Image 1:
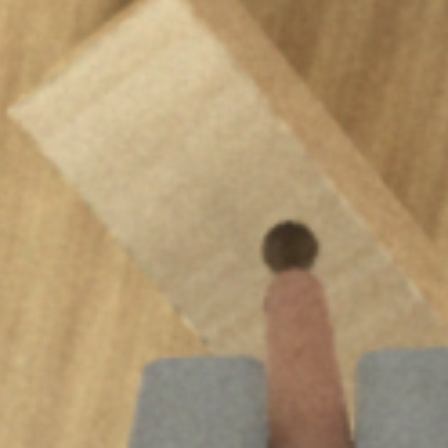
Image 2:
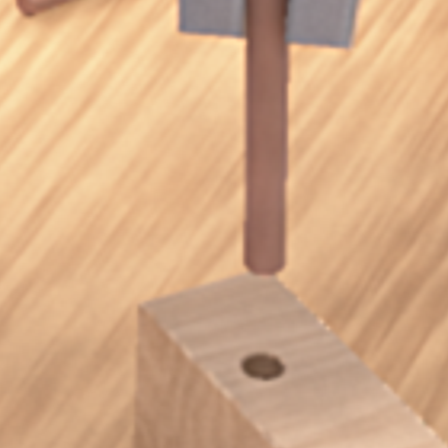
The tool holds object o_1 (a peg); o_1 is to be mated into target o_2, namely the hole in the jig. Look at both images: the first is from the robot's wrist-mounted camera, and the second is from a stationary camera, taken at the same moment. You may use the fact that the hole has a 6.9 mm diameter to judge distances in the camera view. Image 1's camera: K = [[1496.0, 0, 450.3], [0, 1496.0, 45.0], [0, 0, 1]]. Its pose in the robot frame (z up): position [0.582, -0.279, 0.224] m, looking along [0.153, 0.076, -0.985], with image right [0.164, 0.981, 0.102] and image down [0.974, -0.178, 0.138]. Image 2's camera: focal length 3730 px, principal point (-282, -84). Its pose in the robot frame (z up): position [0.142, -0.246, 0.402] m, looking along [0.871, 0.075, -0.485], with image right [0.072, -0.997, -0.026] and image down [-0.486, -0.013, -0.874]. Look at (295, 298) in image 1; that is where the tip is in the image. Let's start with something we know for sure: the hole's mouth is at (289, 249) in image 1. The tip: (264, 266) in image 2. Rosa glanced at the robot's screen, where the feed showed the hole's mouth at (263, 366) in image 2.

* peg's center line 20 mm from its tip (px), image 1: (301, 354)
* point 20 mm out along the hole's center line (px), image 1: (288, 301)
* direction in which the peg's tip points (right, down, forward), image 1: [-0.13, -0.10, 0.99]
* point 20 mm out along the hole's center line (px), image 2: (269, 261)
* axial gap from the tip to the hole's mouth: 19.0 mm
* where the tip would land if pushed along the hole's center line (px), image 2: (259, 365)
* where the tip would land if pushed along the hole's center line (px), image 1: (295, 249)
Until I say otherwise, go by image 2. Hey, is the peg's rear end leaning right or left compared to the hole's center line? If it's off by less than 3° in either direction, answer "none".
none
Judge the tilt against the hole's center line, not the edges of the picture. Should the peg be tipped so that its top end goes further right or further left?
right
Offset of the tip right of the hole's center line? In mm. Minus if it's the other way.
-0.7
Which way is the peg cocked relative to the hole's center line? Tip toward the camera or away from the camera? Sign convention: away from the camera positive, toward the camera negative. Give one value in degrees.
2
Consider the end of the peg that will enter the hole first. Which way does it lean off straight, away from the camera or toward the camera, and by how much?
Away from the camera, 2°
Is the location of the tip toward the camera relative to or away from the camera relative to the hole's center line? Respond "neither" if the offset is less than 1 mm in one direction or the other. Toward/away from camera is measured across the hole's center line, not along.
neither
